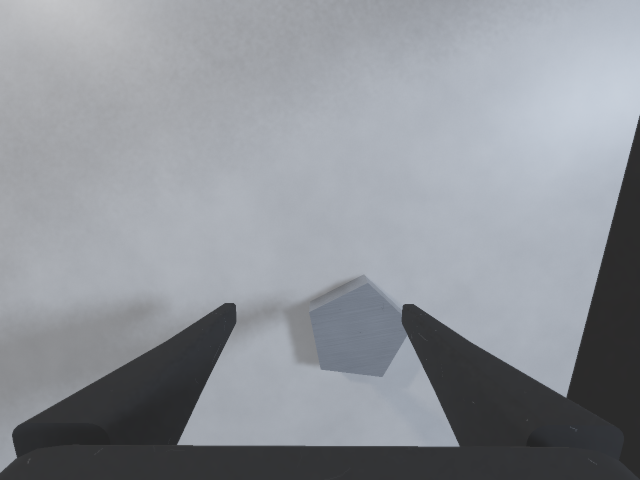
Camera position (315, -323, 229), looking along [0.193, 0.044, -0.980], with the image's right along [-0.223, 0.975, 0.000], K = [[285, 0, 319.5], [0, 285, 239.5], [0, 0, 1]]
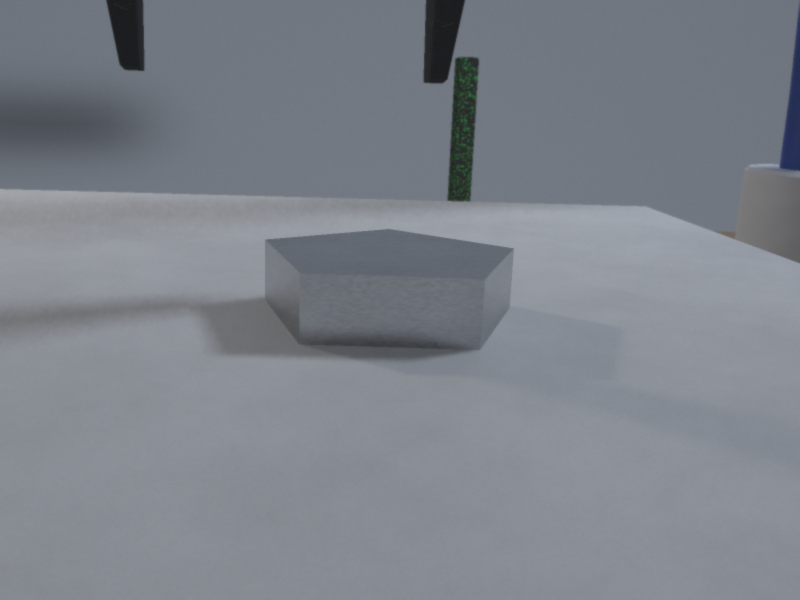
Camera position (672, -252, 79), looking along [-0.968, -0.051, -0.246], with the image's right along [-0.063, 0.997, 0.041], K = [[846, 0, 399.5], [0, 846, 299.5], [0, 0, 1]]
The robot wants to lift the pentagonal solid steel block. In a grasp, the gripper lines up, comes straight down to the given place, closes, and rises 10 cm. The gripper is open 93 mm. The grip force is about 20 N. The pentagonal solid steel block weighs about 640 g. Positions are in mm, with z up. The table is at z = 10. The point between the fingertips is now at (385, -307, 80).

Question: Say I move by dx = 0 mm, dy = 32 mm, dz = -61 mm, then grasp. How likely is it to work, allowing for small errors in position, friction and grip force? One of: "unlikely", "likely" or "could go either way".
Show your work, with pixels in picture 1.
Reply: Open fingertips: (300, 286) and (419, 287)
Their height above the table: 9 mm
Way in: clear.
The fingers overlap it by 11 mm from their tips.
They meet a corner or a slope.
That's too steep for friction to hold.
Answer: unlikely
